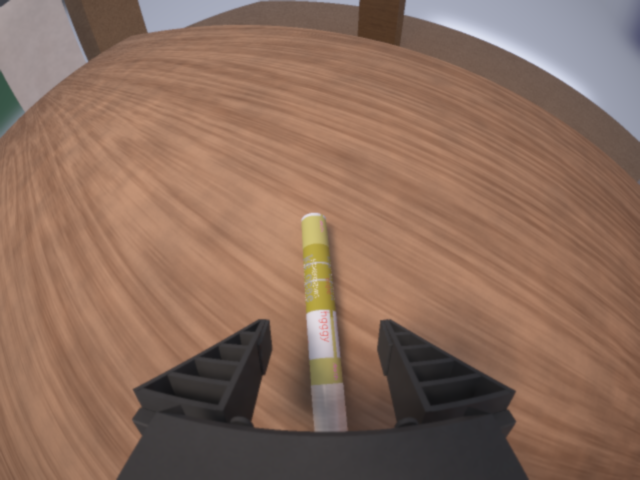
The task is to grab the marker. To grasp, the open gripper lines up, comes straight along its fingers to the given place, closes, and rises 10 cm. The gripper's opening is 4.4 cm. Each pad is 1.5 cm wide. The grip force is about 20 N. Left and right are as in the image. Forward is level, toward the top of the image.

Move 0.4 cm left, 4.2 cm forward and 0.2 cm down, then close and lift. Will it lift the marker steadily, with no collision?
No.

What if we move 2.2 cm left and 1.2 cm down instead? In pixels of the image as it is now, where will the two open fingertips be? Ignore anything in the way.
(230, 336) and (325, 341)

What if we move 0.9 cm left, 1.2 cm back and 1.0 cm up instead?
(241, 358) and (361, 361)

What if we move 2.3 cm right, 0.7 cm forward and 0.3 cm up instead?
(328, 316) and (431, 313)

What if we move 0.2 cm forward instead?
(271, 330) and (378, 330)

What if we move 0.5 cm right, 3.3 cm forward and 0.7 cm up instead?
(284, 255) and (385, 255)

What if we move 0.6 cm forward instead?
(272, 320) and (377, 320)

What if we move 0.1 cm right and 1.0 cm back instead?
(272, 358) and (382, 358)

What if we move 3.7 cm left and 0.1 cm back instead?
(190, 330) and (287, 337)
